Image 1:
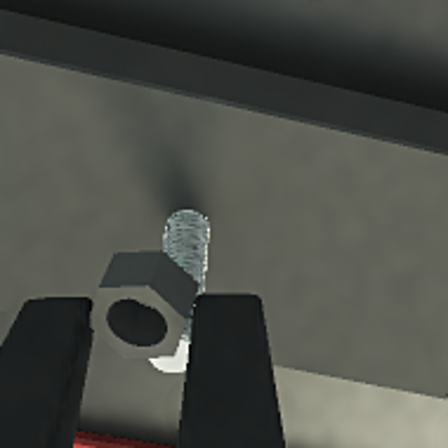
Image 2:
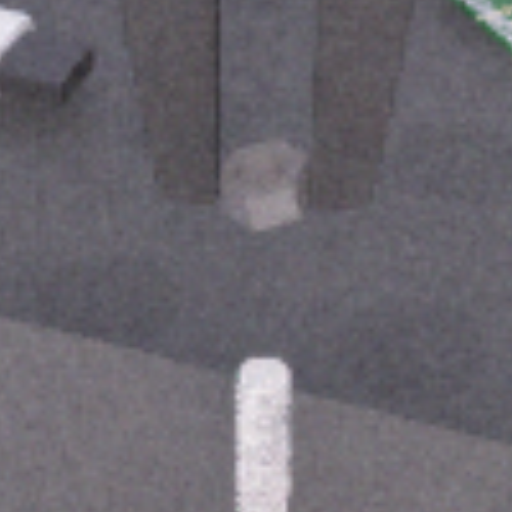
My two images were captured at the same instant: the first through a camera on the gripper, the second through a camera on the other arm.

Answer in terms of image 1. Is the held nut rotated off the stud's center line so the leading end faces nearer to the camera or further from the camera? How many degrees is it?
nearer, 3 degrees

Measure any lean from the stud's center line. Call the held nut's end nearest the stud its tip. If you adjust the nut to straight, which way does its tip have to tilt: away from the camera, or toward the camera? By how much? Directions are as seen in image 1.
Away from the camera, 3 degrees

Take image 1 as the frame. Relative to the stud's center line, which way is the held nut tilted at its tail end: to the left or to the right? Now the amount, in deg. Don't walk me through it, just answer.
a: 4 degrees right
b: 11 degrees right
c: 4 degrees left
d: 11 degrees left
d

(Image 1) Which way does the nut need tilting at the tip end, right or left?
Left

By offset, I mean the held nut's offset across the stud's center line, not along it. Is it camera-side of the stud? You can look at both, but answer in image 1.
Yes.

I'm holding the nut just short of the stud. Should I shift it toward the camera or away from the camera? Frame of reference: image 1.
I should shift it away from the camera.

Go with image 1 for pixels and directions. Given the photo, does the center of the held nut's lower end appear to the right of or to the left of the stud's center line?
left

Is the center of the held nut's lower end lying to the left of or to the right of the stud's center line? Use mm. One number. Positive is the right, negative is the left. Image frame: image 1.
-3

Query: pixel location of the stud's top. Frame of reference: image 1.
[172, 355]

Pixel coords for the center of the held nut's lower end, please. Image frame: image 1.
[152, 284]

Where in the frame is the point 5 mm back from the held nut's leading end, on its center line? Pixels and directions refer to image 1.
[137, 322]

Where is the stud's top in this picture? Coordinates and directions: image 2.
[264, 373]

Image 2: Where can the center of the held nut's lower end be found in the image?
[270, 202]

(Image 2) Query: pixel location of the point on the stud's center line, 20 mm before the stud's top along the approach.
[265, 234]

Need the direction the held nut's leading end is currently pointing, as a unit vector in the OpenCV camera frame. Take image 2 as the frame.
[0.19, 0.78, 0.60]

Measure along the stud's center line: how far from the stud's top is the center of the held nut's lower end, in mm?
9 mm

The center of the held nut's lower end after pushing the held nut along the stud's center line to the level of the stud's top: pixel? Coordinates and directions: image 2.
[270, 261]

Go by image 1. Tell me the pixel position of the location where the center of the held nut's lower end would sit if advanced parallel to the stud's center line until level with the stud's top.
[160, 224]
